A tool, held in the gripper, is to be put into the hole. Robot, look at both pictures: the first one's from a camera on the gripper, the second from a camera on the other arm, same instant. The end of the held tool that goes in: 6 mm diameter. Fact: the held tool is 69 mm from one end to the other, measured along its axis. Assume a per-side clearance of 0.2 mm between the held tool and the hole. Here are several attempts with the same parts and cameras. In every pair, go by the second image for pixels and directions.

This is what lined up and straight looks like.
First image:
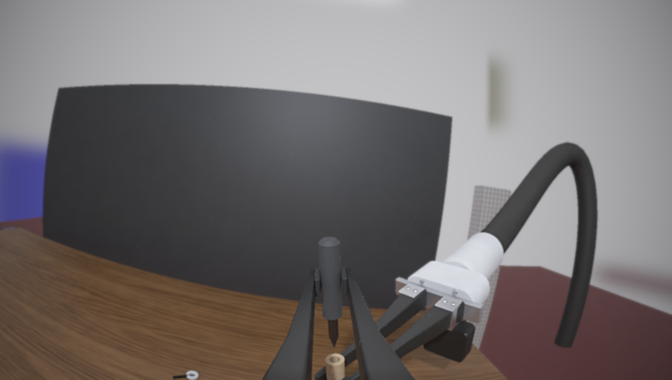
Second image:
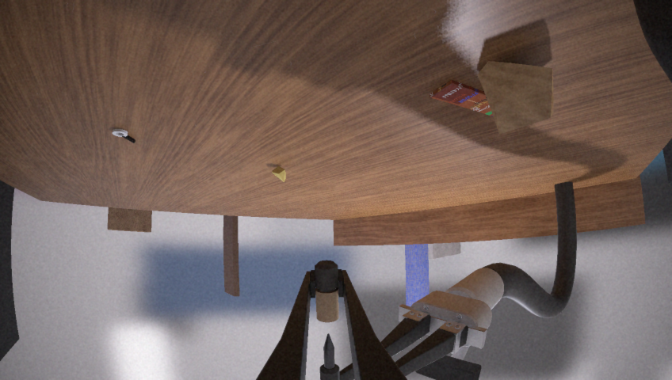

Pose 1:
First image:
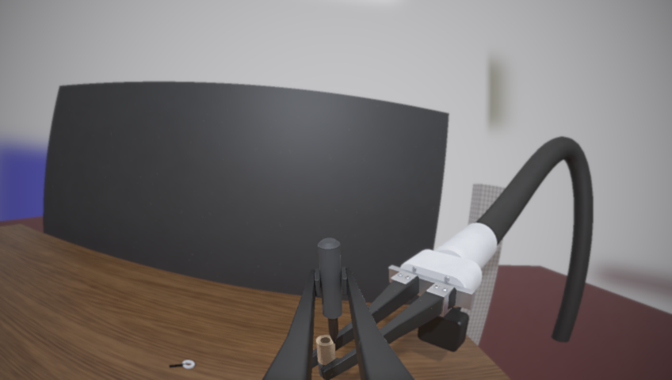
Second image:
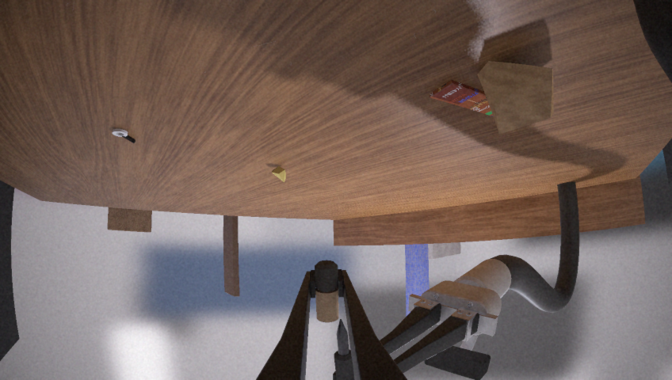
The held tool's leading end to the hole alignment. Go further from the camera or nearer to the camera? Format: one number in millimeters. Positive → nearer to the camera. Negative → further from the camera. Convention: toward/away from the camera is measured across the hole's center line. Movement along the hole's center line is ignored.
-1.3

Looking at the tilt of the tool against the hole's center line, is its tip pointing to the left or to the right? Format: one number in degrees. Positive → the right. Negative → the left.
-3.5

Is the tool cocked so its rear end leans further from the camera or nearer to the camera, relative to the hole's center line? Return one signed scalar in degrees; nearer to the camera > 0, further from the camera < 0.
-3.2
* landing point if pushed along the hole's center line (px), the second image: [340, 318]
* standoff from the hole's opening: 0.7 mm

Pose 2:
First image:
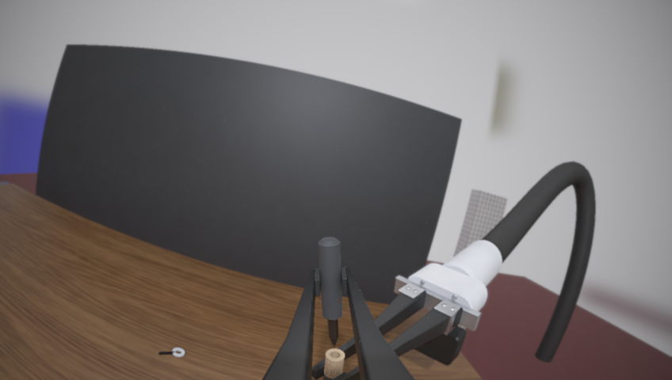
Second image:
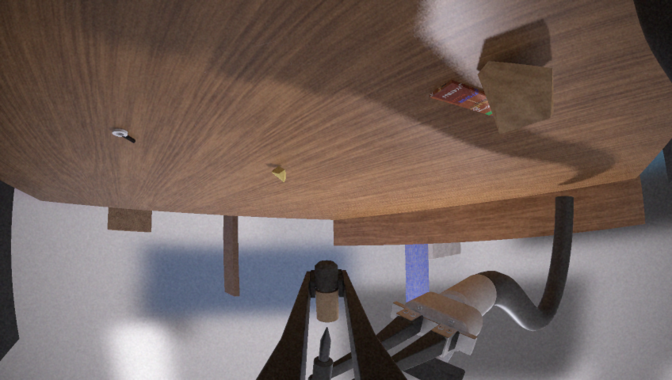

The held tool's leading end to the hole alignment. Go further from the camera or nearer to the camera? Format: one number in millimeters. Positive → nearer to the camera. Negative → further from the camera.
1.1

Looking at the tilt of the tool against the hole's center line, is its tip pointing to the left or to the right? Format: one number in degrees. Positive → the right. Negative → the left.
6.6

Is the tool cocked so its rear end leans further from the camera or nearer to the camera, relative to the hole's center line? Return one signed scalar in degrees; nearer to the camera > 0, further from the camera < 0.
-3.3
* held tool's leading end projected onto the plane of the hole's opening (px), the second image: [326, 316]
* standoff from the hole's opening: 6.9 mm

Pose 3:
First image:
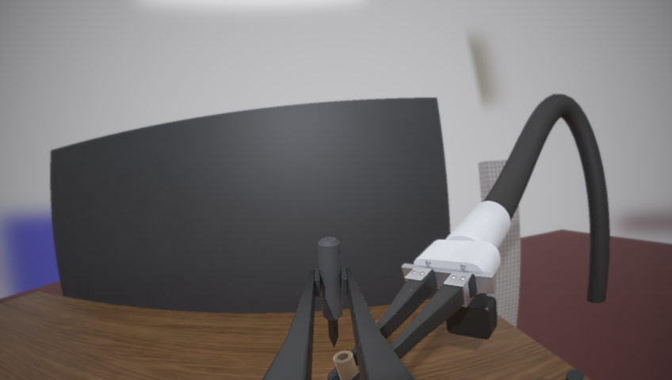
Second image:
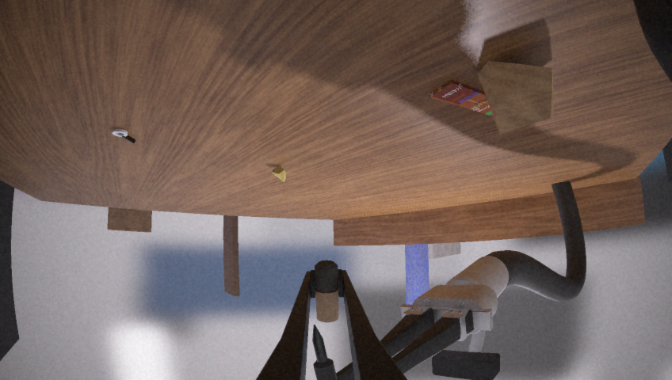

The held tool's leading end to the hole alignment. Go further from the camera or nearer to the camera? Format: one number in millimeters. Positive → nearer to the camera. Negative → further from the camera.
-0.5

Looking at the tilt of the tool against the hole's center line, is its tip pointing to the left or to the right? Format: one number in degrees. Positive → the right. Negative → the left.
-8.9

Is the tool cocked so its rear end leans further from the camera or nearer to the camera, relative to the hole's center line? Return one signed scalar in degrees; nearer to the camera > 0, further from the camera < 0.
8.2
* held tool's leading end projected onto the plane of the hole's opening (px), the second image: [313, 318]
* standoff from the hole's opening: 4.0 mm
